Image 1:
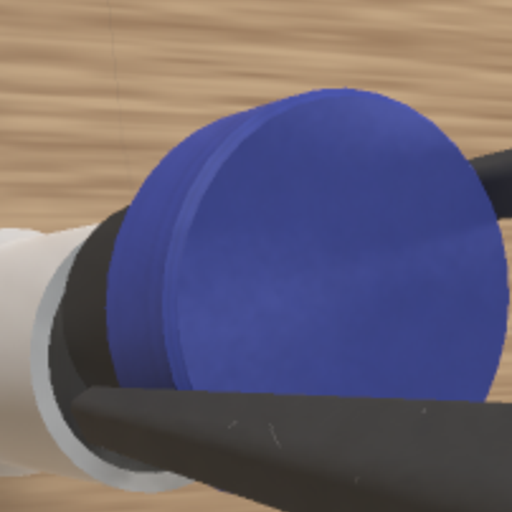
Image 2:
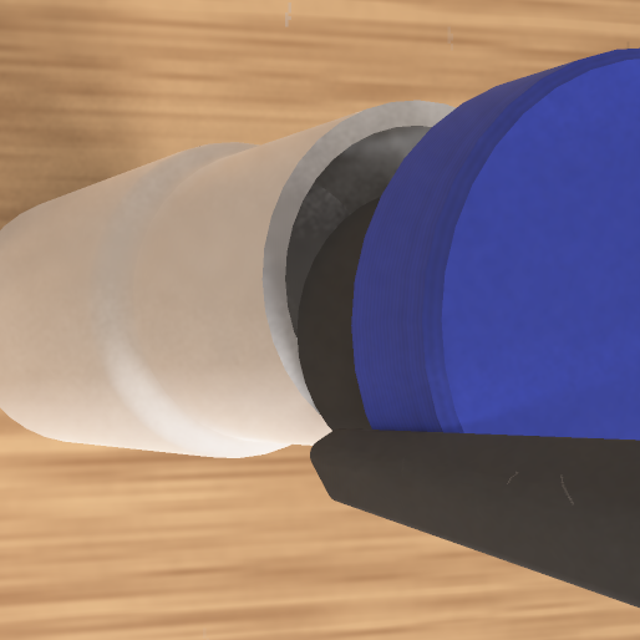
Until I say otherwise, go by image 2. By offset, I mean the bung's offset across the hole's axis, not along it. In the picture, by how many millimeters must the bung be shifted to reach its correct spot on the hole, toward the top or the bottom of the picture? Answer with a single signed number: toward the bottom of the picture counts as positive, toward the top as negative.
-5.3 mm
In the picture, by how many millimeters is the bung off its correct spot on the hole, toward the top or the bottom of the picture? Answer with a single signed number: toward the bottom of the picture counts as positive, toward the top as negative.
+5.3 mm
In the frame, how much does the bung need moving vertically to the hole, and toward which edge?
5.3 mm, toward the top edge
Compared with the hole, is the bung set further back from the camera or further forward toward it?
Further forward
